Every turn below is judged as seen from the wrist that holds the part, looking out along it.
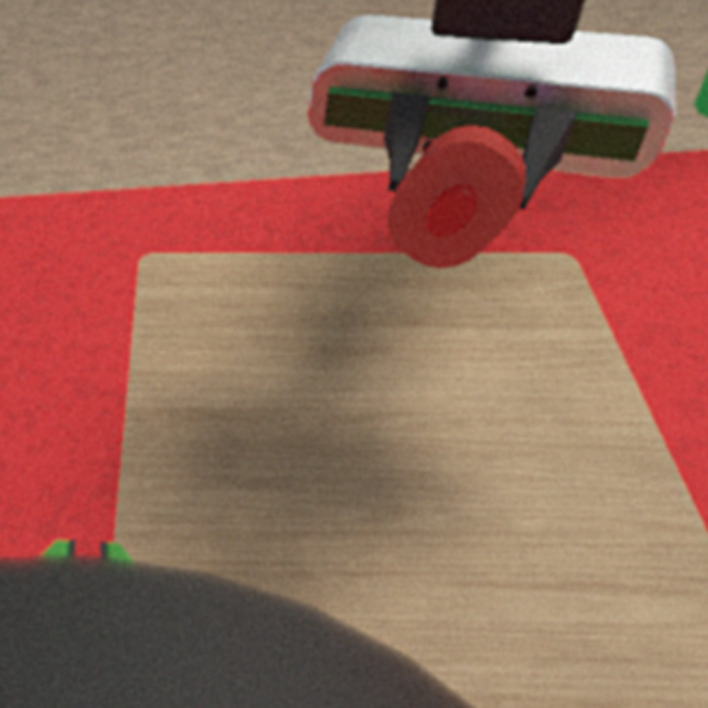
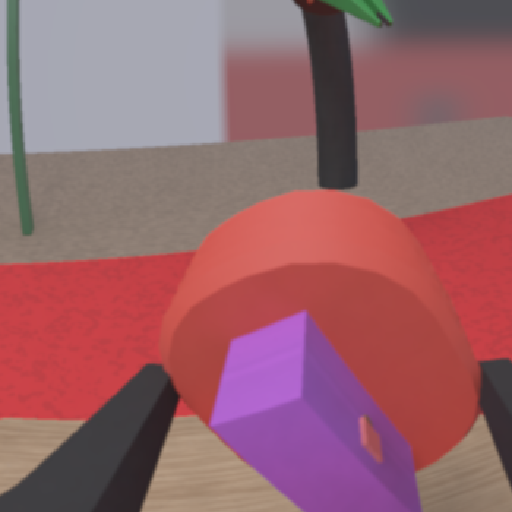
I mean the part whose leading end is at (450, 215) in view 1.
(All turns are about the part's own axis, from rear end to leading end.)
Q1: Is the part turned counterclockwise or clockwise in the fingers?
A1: Counterclockwise
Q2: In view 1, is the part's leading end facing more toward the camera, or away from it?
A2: Toward
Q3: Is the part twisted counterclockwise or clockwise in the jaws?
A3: Counterclockwise
